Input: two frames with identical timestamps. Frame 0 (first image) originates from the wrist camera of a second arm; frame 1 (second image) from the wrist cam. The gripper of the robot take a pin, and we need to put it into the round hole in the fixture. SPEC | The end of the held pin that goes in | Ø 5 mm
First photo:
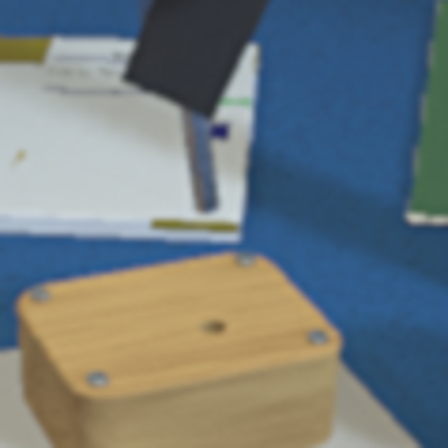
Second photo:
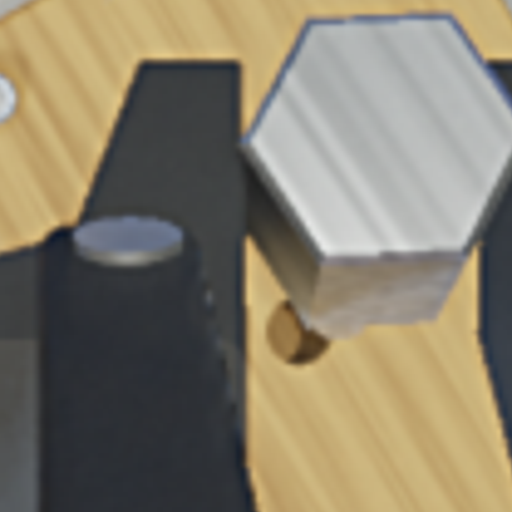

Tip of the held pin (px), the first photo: (207, 207)
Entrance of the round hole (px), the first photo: (212, 326)
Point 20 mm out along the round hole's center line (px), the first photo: (215, 235)
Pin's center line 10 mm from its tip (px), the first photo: (201, 161)
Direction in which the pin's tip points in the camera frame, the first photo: [0.15, 0.70, 0.70]
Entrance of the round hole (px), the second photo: (299, 331)
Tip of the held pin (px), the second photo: (340, 304)
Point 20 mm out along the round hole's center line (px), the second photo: (349, 325)
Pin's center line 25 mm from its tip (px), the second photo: (357, 241)
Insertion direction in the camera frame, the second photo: [-0.16, 0.10, 0.98]
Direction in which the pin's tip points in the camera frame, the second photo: [0.00, 0.22, 0.97]
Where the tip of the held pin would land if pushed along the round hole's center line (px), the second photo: (274, 314)
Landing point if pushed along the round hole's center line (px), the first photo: (204, 331)
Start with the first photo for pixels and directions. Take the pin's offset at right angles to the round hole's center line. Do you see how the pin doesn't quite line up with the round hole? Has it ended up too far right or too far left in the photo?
It's ended up too far left.
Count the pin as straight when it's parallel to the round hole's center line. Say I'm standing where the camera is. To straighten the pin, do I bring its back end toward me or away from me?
Away
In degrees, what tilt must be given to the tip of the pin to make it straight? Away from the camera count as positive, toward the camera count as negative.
-8°
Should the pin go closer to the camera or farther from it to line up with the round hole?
Farther
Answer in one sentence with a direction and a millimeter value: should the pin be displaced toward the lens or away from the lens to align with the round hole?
It should be displaced 1.8 mm away from the lens.
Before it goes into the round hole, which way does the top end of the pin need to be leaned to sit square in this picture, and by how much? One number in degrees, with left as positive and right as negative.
-8°
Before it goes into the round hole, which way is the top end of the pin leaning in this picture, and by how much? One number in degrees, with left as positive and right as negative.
8°
